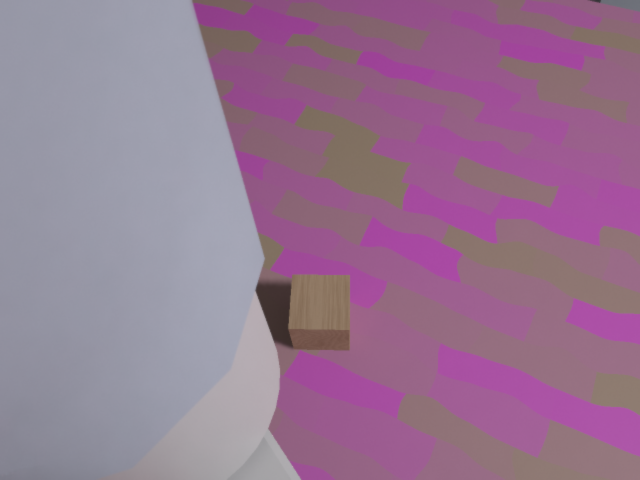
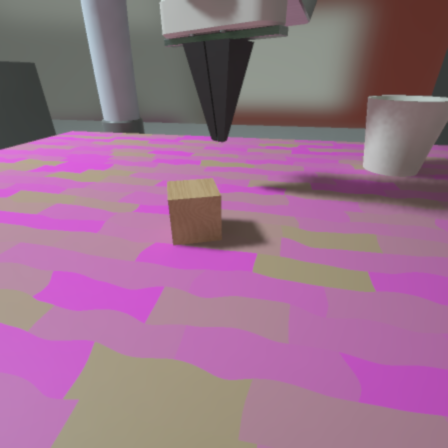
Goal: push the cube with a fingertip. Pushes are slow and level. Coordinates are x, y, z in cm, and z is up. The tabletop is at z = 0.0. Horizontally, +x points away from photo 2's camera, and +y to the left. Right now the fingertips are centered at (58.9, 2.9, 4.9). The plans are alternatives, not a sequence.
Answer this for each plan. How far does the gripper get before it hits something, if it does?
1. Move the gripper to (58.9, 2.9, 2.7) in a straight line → All the way
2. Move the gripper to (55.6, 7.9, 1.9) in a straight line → All the way
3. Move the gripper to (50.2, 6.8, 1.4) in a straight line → About 7.6 cm
